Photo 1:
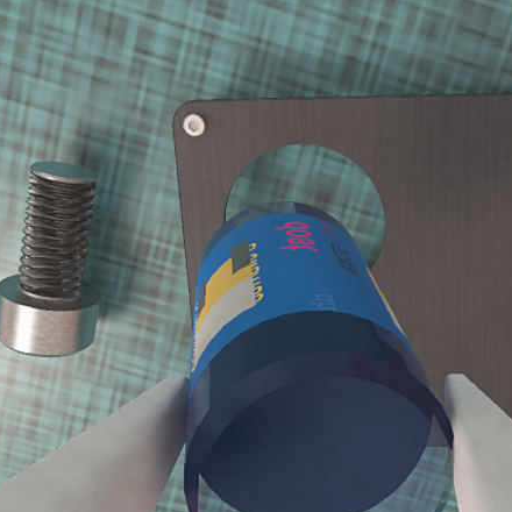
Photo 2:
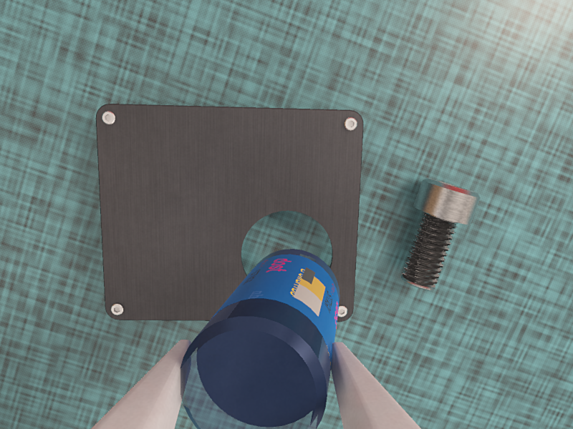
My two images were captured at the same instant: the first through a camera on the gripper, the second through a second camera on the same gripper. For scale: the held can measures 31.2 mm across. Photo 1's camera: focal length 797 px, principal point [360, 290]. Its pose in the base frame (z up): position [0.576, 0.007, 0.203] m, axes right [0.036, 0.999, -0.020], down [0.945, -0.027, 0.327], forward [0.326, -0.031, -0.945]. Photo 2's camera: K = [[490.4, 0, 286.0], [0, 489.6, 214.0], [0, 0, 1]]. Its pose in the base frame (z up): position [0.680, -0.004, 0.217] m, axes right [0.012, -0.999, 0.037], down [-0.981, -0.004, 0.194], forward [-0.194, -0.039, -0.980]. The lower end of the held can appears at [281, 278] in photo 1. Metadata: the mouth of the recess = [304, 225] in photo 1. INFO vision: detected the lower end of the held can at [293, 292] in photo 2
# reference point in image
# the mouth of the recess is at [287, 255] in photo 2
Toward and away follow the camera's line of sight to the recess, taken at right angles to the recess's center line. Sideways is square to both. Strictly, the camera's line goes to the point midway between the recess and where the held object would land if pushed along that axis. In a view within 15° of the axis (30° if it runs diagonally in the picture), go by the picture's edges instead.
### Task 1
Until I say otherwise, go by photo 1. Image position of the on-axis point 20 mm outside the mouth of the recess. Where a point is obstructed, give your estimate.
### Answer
[296, 248]
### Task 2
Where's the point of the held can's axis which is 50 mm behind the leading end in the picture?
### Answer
[309, 410]
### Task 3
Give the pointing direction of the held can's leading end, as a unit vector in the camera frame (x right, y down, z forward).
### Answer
[-0.17, -0.36, 0.92]
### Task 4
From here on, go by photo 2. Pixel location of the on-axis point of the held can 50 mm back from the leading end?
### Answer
[265, 357]
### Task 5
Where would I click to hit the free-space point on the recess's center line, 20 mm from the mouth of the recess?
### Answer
[289, 270]
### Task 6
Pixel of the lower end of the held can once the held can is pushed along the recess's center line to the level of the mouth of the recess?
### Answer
[288, 257]
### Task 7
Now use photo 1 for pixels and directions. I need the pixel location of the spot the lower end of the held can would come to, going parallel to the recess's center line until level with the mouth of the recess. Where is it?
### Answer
[302, 222]
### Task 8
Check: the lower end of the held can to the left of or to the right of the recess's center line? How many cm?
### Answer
Left, 0.07 cm
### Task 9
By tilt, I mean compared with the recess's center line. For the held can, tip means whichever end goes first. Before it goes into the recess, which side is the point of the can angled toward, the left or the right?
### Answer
It's angled toward the left.
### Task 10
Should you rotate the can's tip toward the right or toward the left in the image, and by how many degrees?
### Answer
Toward the right, 11°
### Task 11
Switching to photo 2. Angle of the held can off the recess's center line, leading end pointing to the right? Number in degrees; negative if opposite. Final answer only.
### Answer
10
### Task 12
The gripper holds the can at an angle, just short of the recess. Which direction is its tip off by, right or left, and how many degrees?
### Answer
Right, 10 degrees
